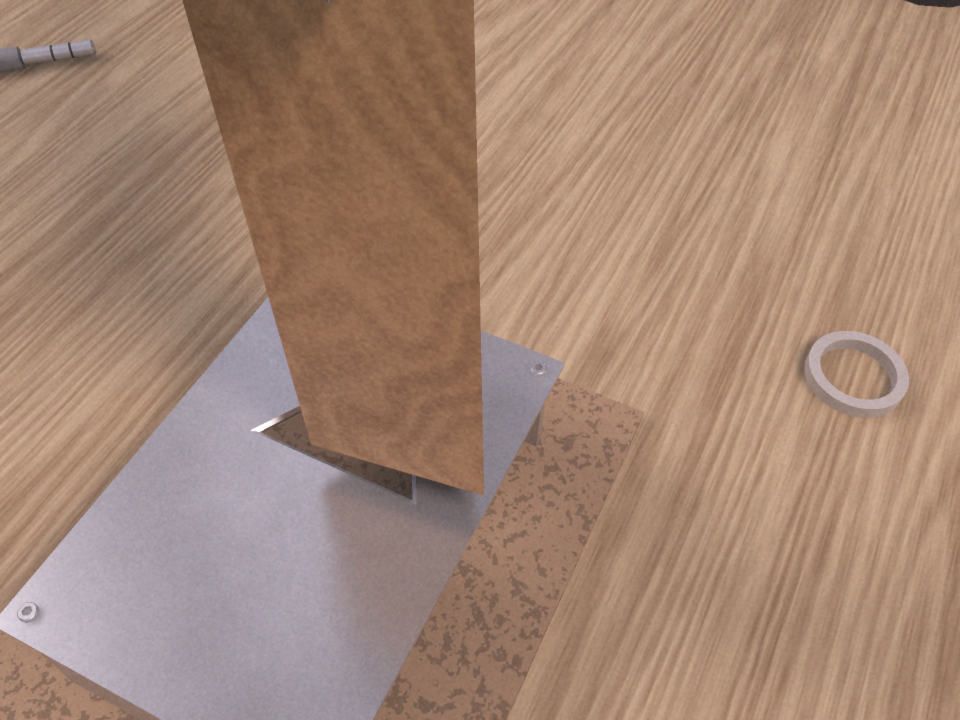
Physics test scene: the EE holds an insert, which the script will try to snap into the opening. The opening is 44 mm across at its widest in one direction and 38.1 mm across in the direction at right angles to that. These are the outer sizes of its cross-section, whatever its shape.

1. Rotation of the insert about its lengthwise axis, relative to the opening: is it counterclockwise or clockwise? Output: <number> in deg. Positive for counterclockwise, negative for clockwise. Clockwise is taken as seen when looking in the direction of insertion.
6.8

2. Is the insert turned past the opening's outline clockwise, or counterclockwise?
counterclockwise

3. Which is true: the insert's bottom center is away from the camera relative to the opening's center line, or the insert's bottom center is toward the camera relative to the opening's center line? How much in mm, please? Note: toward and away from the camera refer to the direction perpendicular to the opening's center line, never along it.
10 mm toward

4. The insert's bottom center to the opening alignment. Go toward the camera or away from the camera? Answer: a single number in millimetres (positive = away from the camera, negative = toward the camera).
10

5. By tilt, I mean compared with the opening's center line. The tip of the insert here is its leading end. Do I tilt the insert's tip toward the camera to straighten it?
No.

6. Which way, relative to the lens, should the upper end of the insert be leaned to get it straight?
Toward the lens

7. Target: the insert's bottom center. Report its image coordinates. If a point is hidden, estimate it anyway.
(416, 430)

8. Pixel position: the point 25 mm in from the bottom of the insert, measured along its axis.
(408, 365)

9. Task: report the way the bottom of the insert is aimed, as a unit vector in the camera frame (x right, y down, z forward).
[0.01, 0.63, 0.78]

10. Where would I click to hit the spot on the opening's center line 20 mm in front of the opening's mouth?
(352, 378)

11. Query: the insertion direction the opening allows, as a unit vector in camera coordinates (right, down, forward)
[-0.02, 0.61, 0.79]

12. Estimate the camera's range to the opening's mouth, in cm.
23.3 cm

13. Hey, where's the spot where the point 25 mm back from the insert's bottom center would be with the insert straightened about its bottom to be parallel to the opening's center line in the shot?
(411, 367)

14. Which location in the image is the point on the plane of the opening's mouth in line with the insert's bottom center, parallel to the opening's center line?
(417, 451)
